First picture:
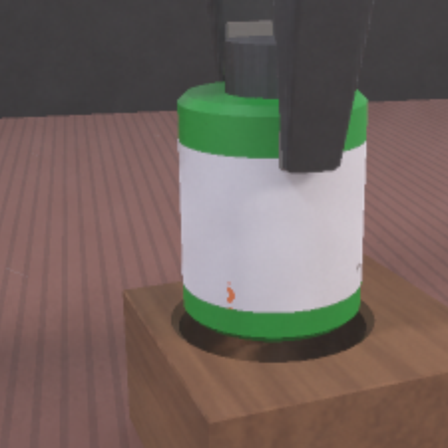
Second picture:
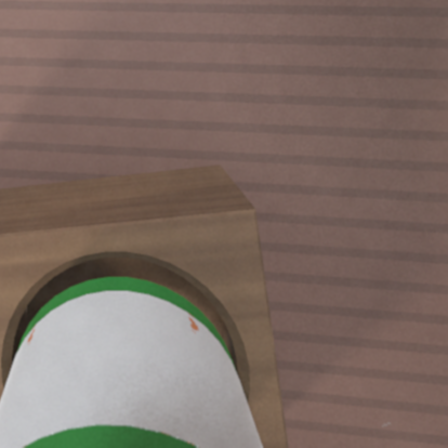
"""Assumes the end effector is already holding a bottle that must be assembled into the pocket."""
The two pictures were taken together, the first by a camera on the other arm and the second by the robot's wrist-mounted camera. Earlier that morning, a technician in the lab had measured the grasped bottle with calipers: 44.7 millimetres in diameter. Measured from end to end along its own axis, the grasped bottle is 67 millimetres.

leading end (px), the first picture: (271,306)
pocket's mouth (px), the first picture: (272,315)
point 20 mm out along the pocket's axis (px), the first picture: (272,241)
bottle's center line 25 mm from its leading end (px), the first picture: (271,213)
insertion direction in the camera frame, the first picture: [0.01, 0.96, 0.30]
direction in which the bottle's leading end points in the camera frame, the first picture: [0.01, 0.95, 0.30]
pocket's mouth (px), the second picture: (121,373)
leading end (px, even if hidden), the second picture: (123,380)
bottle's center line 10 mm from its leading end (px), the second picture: (123,413)
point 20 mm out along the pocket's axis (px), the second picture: (121,444)
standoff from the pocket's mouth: 2.4 mm
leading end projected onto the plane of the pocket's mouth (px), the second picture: (123,373)
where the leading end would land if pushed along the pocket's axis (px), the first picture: (271,314)
